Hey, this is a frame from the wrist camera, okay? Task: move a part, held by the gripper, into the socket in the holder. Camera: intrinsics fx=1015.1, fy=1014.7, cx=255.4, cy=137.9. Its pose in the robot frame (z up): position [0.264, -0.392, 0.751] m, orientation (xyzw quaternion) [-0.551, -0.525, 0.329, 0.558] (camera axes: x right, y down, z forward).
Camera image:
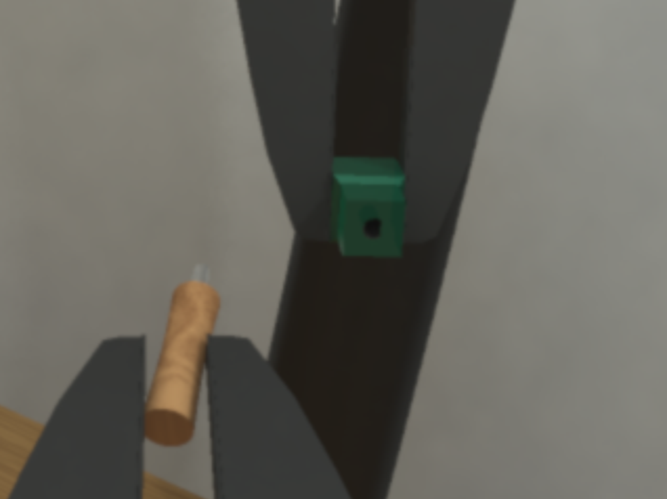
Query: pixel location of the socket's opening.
[373, 228]
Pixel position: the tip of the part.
[203, 270]
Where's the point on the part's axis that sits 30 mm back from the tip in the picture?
[175, 390]
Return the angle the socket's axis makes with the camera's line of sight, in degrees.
23°
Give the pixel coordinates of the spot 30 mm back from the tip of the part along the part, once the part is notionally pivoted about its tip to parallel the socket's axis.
[198, 345]
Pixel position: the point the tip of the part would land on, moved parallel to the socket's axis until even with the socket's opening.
[203, 263]
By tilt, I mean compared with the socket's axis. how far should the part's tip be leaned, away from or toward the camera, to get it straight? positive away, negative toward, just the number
+17°
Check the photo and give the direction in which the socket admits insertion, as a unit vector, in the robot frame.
[-0.98, 0.19, 0.11]
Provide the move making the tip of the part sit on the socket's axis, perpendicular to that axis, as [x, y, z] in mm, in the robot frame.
[7.3, 29.6, 14.2]
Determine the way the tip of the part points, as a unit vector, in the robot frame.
[-0.87, 0.23, 0.44]
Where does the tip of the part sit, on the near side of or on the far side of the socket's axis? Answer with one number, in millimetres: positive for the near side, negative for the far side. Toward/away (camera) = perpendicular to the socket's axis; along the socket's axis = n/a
-2.2
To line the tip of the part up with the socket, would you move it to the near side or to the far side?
near side
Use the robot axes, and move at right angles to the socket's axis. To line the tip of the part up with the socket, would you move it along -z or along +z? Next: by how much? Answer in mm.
+z, 14.2 mm
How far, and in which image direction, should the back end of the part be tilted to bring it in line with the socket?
10° to the right
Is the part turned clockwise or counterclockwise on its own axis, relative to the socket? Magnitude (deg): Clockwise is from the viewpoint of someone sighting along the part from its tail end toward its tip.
Unclear from this view: probably between 21° clockwise and 8° counterclockwise. A closer look or another angle would help.
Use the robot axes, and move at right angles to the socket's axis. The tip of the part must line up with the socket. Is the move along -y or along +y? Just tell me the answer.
+y
